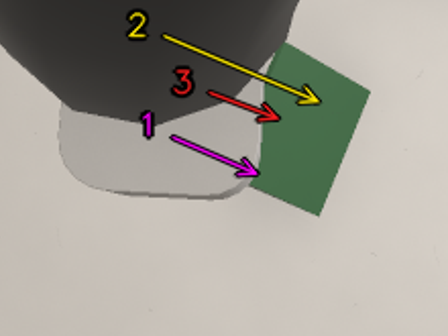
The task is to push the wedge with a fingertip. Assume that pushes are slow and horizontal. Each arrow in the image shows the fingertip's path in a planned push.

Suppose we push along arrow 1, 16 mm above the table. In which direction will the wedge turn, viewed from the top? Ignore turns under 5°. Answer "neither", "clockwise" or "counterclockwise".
counterclockwise
